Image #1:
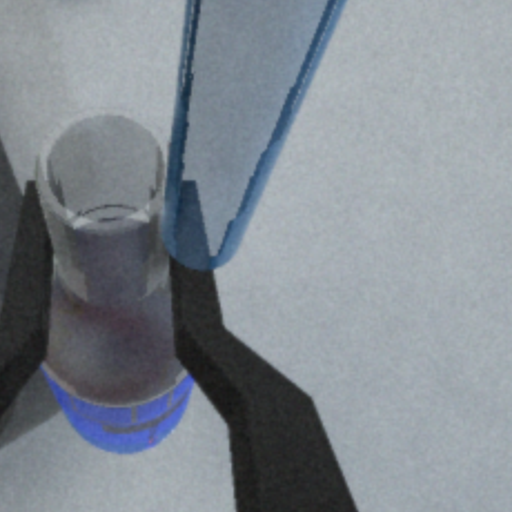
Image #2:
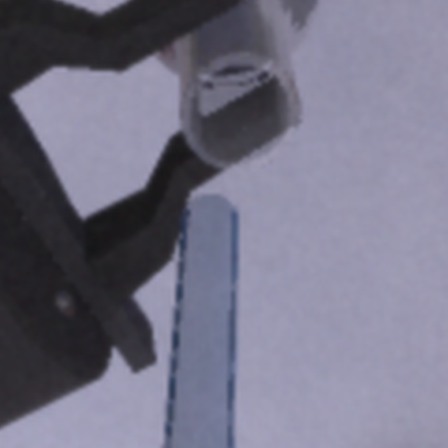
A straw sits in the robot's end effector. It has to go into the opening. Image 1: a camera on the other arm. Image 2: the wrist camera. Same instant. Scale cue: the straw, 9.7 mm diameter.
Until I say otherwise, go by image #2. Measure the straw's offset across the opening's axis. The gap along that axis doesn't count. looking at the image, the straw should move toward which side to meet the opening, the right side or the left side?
the right side
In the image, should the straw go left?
No
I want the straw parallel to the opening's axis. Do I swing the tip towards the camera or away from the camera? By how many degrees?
Away, 2.0°
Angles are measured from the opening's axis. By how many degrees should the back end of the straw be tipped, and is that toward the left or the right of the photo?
3.6°, toward the right.
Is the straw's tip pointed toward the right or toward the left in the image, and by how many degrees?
Toward the right, 3.6°
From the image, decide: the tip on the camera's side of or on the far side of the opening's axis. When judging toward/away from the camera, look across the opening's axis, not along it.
Far side
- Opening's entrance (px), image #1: (105, 165)
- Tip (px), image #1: (201, 229)
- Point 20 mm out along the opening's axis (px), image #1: (98, 81)
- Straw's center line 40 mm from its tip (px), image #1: (251, 41)
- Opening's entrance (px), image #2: (240, 115)
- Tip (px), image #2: (210, 219)
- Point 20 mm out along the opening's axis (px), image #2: (246, 174)
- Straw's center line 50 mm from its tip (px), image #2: (200, 415)
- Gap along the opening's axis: 5 mm
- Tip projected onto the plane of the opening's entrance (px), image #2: (209, 205)
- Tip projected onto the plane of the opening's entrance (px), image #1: (198, 244)
